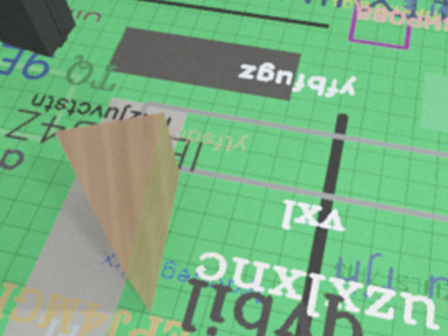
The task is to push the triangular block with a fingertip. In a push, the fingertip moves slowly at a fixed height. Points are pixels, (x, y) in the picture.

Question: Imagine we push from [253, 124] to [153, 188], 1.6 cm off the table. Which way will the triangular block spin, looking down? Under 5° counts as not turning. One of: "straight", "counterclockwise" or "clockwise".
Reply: counterclockwise
